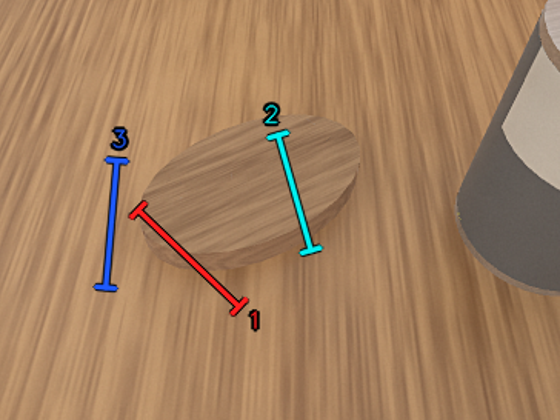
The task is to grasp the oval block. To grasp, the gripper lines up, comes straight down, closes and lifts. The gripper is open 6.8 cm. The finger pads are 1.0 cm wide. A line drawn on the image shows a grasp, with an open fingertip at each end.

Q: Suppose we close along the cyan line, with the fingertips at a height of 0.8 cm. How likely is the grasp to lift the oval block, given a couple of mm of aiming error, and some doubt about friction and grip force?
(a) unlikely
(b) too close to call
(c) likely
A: a
